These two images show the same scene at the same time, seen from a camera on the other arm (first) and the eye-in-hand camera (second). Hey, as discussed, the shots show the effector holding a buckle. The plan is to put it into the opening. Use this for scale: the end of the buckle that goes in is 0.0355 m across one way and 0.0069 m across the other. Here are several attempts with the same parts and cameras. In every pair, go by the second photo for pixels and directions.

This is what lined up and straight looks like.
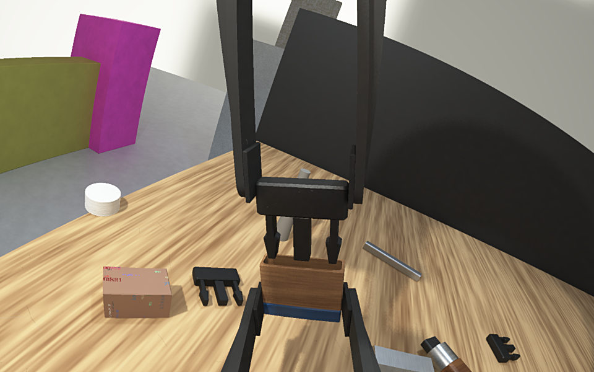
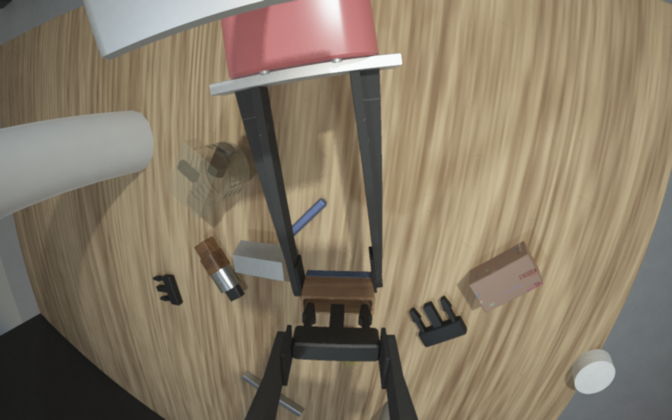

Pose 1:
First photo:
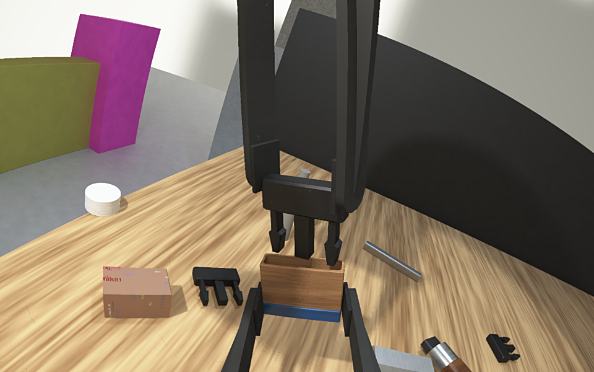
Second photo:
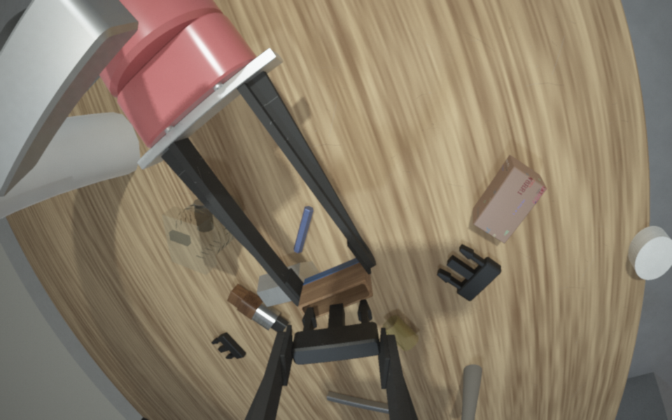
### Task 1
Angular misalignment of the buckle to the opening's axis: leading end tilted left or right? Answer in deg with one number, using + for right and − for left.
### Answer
0
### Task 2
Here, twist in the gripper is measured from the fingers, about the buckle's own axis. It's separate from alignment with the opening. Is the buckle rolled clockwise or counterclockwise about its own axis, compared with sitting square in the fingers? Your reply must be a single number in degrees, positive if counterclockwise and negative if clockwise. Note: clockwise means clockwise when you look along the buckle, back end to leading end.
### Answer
12
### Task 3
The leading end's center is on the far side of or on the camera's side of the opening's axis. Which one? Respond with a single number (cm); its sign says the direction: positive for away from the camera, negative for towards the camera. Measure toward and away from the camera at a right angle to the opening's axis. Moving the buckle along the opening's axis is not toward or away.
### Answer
0.3

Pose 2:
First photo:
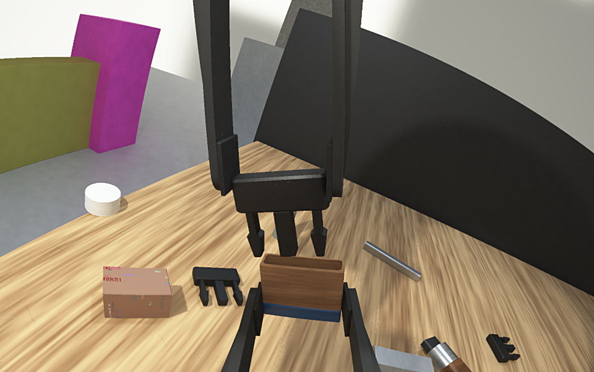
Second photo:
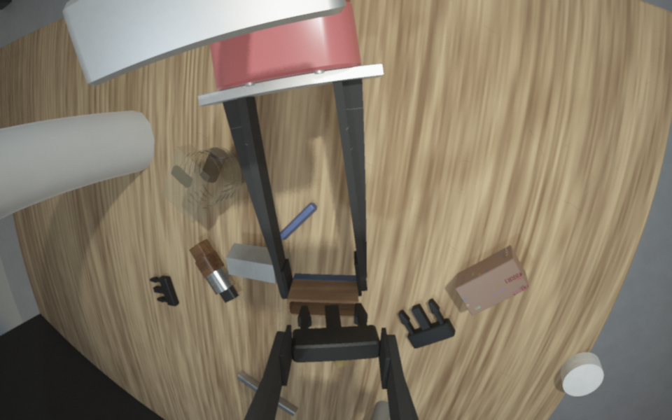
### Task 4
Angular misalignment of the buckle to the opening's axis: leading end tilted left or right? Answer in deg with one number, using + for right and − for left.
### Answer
-6
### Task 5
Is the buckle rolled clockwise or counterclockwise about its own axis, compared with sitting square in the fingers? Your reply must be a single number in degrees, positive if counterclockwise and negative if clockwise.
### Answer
2
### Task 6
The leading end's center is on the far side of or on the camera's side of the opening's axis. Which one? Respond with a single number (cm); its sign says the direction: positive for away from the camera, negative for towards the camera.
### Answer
-0.5

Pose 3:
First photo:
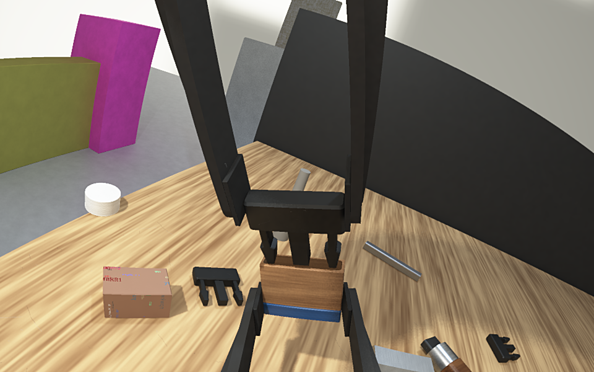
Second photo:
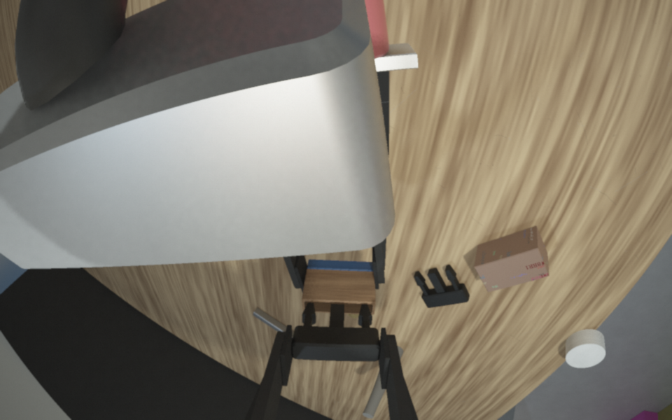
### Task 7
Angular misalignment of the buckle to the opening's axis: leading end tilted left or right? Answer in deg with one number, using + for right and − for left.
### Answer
-1
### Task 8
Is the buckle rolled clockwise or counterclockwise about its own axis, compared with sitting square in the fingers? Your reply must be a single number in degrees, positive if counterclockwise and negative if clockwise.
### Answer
0
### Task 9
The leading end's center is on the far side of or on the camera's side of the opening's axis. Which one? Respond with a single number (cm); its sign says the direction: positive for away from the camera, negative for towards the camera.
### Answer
-0.3

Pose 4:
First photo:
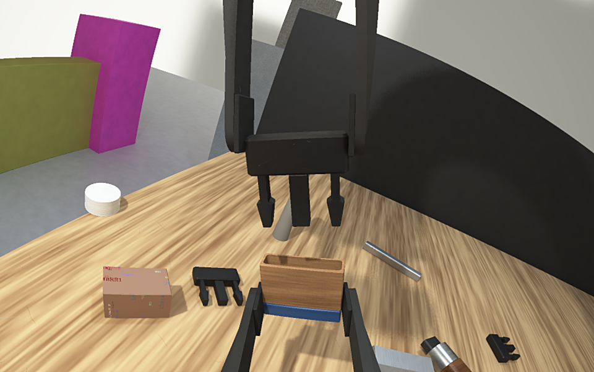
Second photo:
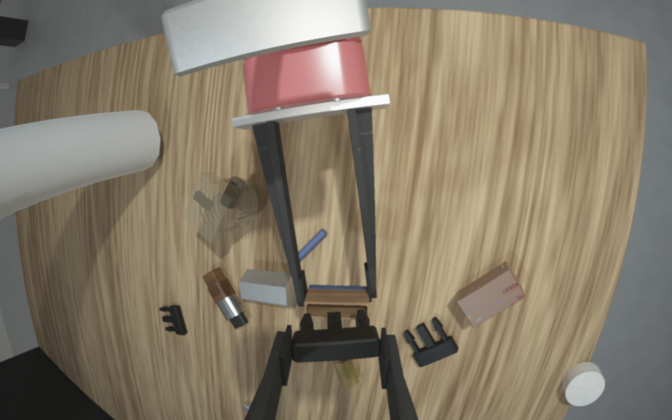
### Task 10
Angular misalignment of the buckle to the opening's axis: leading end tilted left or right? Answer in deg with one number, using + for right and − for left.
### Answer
-3
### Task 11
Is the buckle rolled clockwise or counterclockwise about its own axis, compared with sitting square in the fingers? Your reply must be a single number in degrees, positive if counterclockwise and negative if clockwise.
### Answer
5
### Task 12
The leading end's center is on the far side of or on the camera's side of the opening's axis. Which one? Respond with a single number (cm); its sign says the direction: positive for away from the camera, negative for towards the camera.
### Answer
-0.7

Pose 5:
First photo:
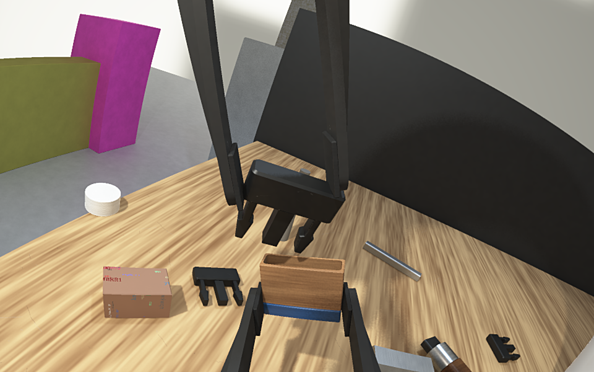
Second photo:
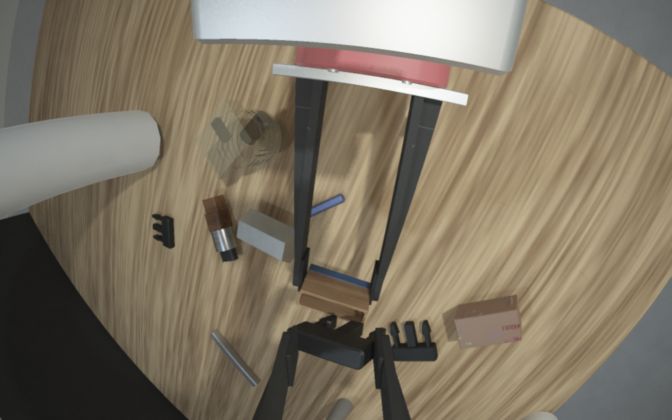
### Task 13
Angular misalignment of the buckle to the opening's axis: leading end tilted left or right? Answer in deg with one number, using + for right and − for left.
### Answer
24
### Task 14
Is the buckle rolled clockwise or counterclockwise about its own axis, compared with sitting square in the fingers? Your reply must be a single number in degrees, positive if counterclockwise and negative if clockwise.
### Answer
-6
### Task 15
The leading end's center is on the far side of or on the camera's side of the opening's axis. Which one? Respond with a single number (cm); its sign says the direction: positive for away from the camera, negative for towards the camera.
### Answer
0.1
